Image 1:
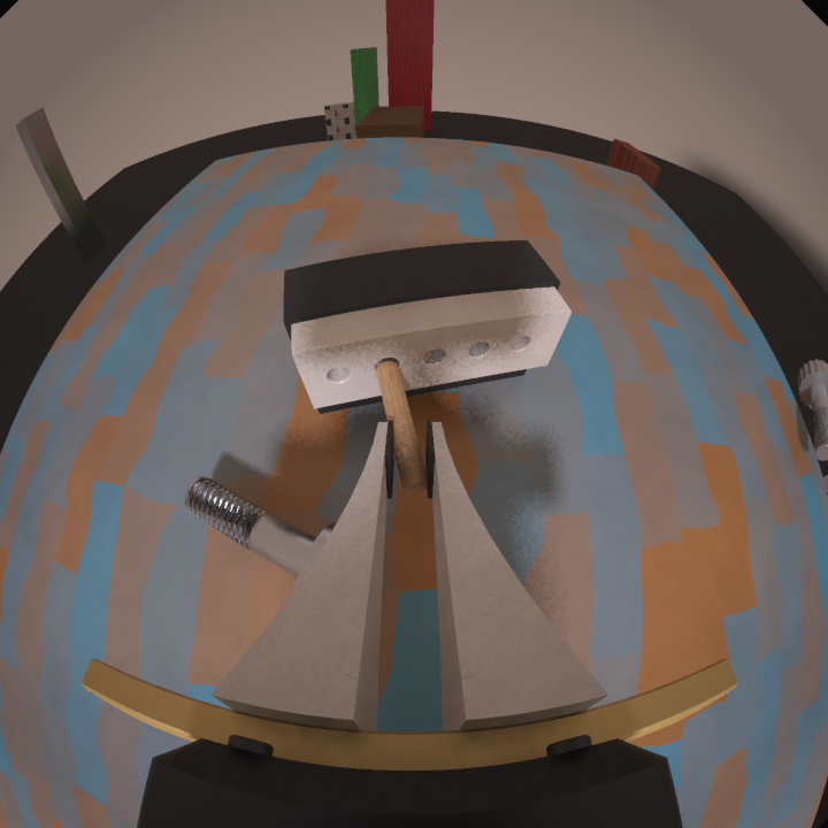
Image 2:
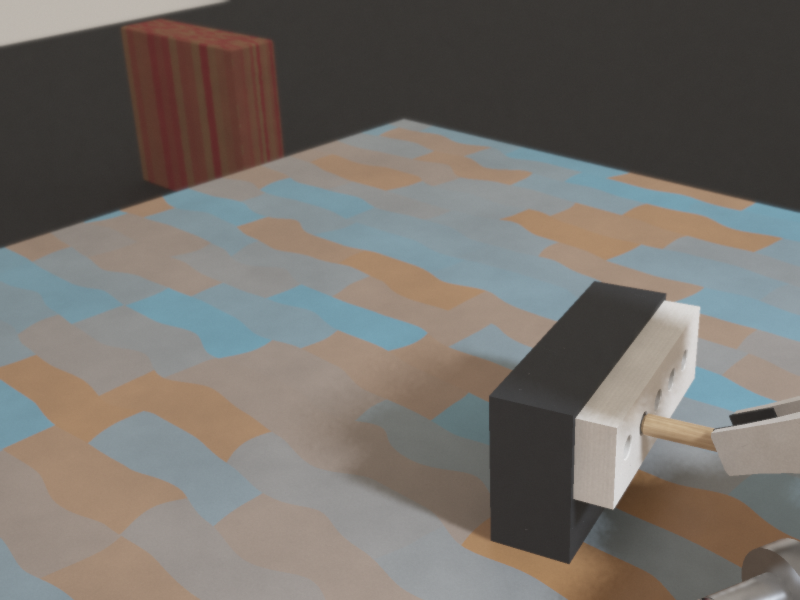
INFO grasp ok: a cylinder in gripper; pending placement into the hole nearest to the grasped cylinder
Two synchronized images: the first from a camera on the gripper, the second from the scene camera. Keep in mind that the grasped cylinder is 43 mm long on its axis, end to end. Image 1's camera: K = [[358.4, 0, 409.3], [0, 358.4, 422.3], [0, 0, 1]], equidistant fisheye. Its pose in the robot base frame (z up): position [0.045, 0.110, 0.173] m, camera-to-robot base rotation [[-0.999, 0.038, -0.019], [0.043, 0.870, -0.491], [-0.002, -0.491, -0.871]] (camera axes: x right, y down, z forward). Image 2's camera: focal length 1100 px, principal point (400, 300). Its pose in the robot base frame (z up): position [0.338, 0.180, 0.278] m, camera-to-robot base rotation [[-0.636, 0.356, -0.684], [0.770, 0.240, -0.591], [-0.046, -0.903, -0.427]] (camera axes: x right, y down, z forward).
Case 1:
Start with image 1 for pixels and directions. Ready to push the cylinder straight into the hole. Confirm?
Yes. It's lined up and straight, so guide it straight in.

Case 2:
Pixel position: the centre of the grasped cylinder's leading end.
(386, 366)

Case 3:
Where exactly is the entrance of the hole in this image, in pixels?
(387, 366)

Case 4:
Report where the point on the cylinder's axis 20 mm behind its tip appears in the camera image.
(399, 417)

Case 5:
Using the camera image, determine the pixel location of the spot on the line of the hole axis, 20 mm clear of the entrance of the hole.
(399, 416)

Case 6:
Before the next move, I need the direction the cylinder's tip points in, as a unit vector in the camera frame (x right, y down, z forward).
[-0.22, -0.85, 0.48]

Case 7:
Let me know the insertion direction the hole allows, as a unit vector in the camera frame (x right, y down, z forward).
[-0.22, -0.85, 0.48]

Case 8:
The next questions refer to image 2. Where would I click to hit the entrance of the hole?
(643, 423)

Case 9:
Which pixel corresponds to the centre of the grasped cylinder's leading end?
(643, 423)

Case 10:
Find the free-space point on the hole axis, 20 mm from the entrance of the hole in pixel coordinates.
(703, 437)

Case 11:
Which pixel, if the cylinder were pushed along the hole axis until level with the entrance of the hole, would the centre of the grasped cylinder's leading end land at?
(643, 423)

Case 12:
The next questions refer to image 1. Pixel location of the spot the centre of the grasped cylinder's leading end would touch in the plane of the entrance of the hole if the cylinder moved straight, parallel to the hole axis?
(386, 366)
